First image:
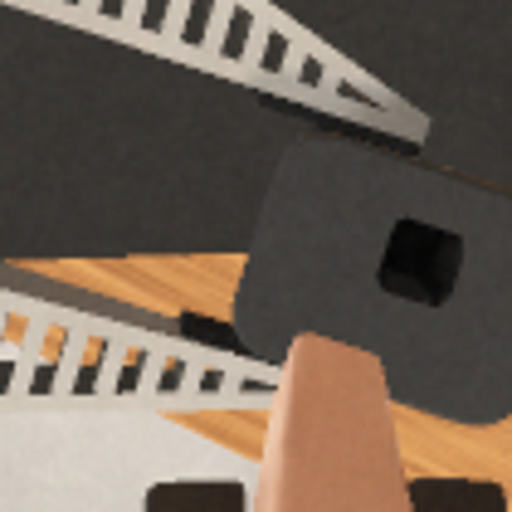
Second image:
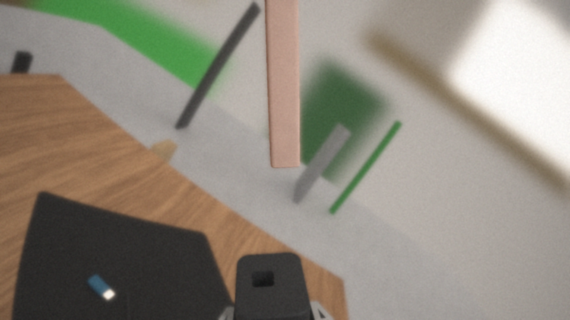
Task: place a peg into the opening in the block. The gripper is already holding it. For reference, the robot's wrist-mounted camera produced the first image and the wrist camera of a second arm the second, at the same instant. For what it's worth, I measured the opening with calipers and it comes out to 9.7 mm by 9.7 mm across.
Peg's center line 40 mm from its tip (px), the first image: [326, 484]
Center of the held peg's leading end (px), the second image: [284, 162]
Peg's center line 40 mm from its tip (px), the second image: [281, 23]

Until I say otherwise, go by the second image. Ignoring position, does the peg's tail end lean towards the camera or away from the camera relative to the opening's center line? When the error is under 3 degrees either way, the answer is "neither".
neither
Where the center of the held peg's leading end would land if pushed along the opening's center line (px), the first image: [326, 311]
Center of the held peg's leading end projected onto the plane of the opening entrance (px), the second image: [287, 293]
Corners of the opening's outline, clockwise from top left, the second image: [251, 271], [273, 270], [274, 286], [251, 287]
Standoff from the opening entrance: 56.8 mm
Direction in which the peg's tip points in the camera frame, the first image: [-0.01, -0.18, 0.98]
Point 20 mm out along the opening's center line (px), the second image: [259, 243]
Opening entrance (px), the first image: [421, 263]
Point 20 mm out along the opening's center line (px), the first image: [431, 279]
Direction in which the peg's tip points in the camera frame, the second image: [0.02, 0.93, 0.37]
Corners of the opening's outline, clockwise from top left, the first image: [397, 213], [470, 238], [445, 311], [372, 287]
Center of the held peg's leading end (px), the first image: [326, 386]

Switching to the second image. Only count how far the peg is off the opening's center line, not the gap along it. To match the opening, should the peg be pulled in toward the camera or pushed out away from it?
Pushed out

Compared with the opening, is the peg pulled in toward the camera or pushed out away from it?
Pulled in
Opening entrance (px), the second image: [262, 278]

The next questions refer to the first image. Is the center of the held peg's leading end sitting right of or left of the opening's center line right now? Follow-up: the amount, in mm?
Left, 11.9 mm

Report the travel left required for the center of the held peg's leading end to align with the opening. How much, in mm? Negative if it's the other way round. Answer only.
-11.9
